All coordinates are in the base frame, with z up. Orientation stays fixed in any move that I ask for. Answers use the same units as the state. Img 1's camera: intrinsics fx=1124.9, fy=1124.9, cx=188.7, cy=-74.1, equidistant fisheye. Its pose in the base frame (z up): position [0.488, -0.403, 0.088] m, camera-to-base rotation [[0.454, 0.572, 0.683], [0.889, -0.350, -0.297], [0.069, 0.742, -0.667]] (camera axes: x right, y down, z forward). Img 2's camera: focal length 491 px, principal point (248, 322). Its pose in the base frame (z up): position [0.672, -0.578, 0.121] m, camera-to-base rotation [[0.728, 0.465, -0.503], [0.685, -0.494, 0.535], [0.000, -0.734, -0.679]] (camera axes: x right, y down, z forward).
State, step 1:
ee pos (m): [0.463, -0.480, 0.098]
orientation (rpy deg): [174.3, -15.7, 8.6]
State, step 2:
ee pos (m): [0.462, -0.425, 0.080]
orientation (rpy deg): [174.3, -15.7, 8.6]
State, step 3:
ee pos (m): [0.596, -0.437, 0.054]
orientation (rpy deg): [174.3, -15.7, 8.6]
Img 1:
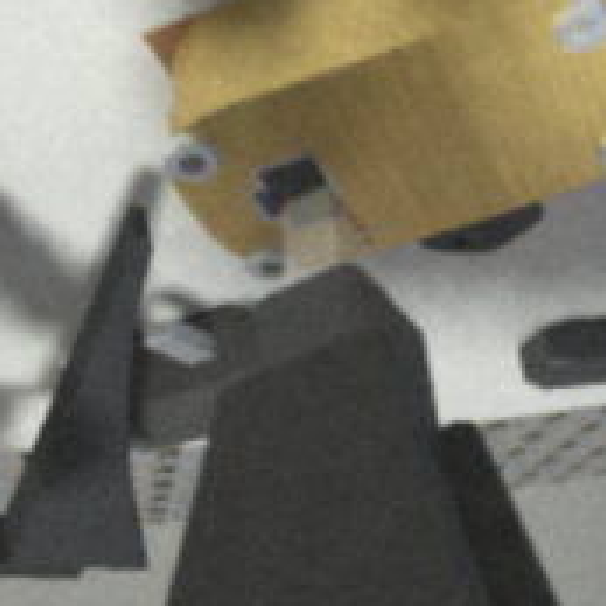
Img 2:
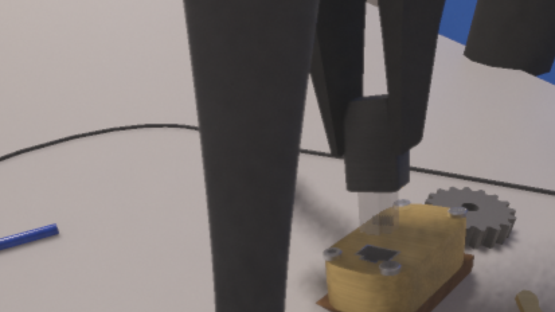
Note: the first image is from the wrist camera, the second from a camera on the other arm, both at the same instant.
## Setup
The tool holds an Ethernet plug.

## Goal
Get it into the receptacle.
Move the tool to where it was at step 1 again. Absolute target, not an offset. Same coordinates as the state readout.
[0.463, -0.480, 0.098]
